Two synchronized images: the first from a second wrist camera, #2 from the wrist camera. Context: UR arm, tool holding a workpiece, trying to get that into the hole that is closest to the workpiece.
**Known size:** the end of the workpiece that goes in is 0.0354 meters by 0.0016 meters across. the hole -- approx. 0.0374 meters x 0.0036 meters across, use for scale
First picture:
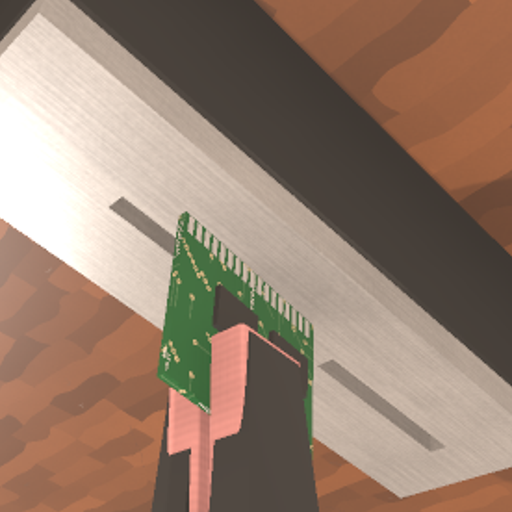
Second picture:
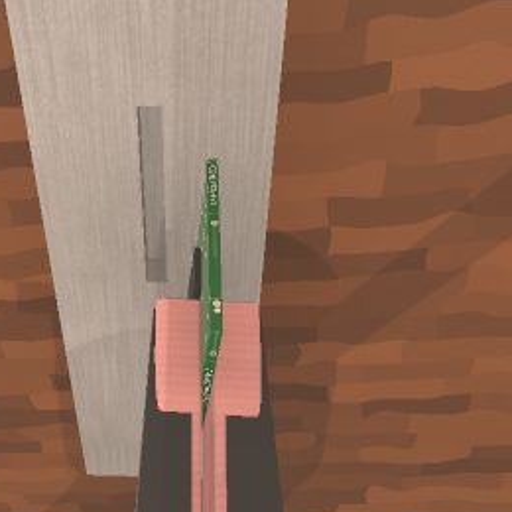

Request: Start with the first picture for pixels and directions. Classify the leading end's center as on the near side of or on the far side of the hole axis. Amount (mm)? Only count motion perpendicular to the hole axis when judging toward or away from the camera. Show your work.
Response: The first picture: leading end at (250, 273), hole at (194, 262)
The second picture: leading end at (199, 240), hole at (153, 203)
Let g be the gap along the axis, d the offset away from the first picture's camera, and s the offset to the right in the first picture
s ≈ 9.6 mm
In the first picture it looks 0.3 mm out along the axis: 0.72 g + 0.69 d - 0.03 s = 0.3
In the second picture it looks 7.7 mm across the axis (right is positive): -0.71 d + 0.7 s = 7.7
Solving: g = 2.1 mm, d = -1.4 mm
So: 1.4 mm to the near side
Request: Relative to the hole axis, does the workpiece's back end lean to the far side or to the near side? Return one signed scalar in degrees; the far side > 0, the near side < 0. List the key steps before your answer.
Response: If it were straight, the workpiece would be seen about 47° from end-on
It's seen about 48° from end-on
Its back end leans 48 - 47 = 1° to the far side, so its leading end points to the near side
So: +1
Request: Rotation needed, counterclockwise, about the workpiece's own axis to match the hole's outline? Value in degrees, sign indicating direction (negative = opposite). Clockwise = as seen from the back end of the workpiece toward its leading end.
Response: +5
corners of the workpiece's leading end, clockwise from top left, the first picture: (179, 214), (186, 210), (313, 324), (305, 327)
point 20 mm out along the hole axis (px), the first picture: (180, 352)
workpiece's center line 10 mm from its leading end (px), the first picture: (247, 318)
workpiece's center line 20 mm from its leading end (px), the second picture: (200, 338)
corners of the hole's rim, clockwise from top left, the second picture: (136, 106), (162, 105), (166, 282), (146, 282)
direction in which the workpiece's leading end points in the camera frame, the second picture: [0.10, -0.80, 0.59]
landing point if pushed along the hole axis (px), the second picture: (199, 230)
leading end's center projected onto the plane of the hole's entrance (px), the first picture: (251, 263)
